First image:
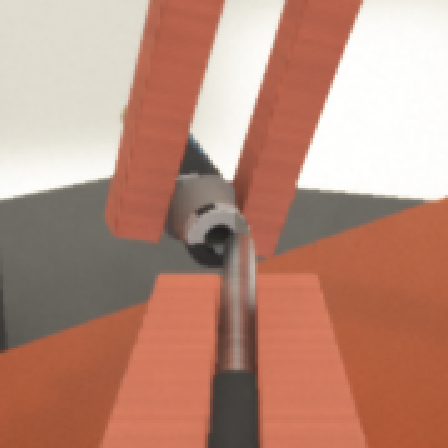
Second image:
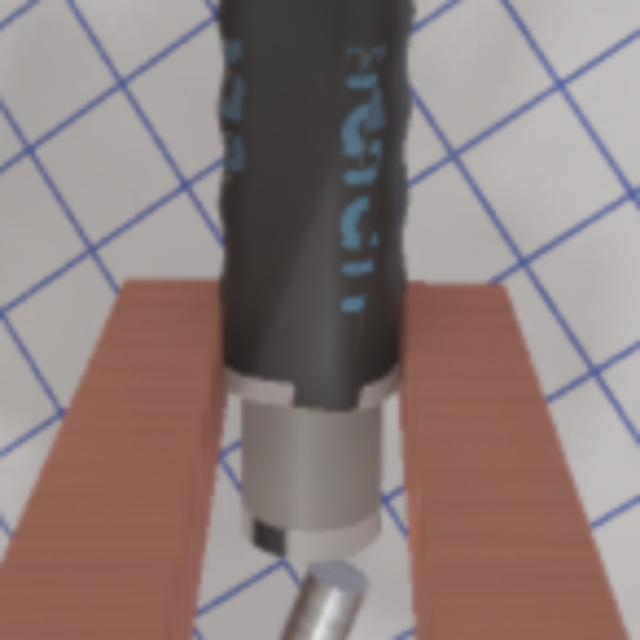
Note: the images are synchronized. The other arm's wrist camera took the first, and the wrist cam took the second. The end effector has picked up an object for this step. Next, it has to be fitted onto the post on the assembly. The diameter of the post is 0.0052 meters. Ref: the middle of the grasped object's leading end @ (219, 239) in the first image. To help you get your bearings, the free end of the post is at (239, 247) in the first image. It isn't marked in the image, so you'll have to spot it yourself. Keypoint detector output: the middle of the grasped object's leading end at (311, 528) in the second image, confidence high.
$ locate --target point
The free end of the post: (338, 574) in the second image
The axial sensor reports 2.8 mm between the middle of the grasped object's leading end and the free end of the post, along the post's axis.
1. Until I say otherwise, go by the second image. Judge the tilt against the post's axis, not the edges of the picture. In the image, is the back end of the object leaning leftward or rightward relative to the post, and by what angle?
Leftward, 18°
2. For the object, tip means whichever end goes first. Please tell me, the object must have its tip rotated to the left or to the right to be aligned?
To the left.
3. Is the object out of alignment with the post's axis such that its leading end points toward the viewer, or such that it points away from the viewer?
away
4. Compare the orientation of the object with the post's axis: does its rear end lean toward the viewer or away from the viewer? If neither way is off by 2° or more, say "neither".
toward
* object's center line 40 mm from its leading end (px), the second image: (316, 34)
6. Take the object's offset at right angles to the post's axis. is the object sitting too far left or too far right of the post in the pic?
too far left
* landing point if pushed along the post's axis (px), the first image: (218, 244)
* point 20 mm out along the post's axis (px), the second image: (427, 353)
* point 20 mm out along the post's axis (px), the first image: (239, 210)
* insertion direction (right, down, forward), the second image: [-0.34, 0.91, 0.25]
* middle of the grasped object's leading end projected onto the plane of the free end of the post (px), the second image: (299, 558)
